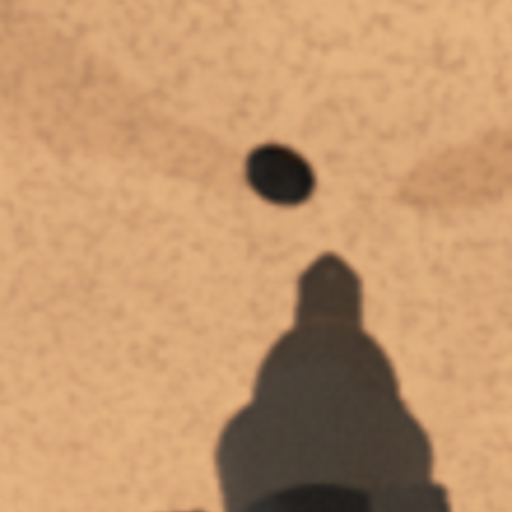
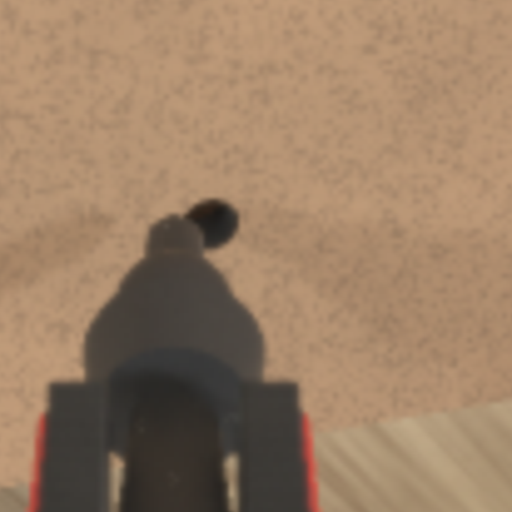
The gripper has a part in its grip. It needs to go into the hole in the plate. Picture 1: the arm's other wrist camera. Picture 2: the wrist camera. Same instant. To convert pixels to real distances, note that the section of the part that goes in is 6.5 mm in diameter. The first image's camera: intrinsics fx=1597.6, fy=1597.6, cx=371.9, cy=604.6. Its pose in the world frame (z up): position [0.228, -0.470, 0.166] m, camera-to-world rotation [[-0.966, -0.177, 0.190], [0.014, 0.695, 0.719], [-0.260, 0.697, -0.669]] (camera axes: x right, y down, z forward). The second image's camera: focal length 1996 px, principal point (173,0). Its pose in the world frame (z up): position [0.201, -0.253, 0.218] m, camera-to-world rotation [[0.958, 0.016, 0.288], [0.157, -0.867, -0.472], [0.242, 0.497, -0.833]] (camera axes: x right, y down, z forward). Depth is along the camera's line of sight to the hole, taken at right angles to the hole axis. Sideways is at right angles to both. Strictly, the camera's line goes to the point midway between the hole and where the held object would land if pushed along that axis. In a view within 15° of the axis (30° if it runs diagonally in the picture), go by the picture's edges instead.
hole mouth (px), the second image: (209,225)

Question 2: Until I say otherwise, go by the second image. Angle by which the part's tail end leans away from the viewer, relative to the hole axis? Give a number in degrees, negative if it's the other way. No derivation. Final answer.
-8

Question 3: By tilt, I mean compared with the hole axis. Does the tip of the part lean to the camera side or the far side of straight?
It leans to the far side, by 8°.

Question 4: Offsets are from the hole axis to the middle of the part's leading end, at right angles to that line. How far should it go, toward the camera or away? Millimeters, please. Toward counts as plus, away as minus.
-7.1 mm

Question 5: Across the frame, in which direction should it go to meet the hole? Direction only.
right

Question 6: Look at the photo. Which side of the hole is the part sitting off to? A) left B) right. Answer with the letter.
A
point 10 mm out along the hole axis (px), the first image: (249,237)
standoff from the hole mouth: 6.7 mm
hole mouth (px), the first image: (279,175)
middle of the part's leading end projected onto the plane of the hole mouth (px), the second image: (160,194)
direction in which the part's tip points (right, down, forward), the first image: [0.00, -0.78, 0.63]

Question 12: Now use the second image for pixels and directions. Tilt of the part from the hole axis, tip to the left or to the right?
right

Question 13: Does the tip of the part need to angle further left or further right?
Further left
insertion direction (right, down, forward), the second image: [-0.24, -0.44, 0.87]
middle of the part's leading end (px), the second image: (174,225)
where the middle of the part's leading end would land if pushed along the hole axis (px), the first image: (348,221)
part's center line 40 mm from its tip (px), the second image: (174,435)
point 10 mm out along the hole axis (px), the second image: (231,272)
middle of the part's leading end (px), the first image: (330,263)

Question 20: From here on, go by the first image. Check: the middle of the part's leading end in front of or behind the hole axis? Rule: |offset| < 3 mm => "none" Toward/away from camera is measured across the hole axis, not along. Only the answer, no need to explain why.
none

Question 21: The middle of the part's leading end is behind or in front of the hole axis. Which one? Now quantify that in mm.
behind, 1.3 mm

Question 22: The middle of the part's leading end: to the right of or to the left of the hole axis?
right

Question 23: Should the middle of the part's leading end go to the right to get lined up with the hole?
no
